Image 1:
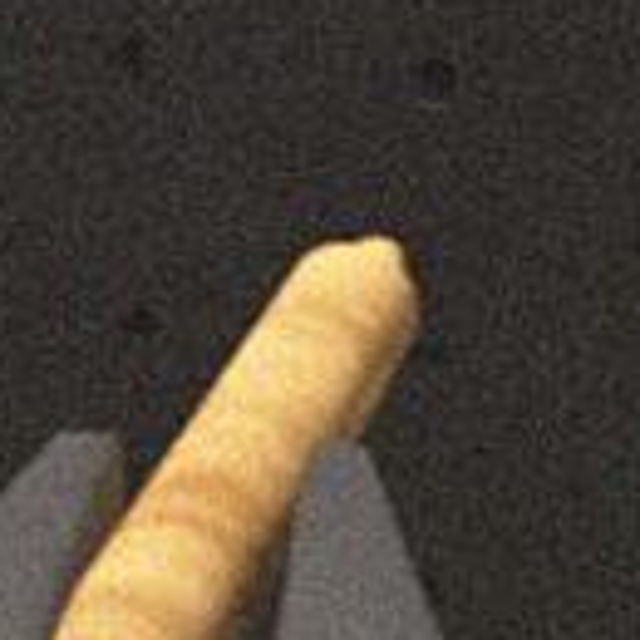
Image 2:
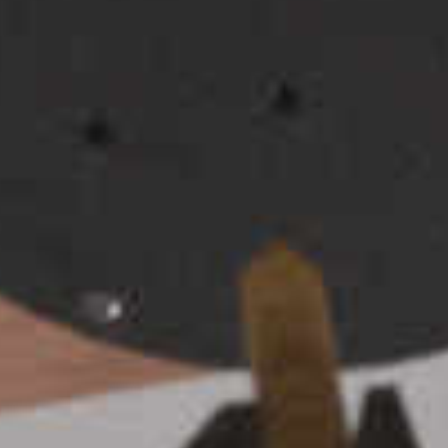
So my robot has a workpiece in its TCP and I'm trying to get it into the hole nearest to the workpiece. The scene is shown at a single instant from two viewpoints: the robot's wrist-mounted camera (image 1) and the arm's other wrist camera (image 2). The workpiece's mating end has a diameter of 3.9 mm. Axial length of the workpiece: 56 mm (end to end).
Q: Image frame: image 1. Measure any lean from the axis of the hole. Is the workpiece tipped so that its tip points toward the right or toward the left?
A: Its tip points toward the right.

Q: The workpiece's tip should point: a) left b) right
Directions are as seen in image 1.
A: a

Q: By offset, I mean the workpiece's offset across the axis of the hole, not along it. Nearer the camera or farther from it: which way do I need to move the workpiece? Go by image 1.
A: Farther from it.

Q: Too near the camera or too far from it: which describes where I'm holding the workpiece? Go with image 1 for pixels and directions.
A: Too near the camera.
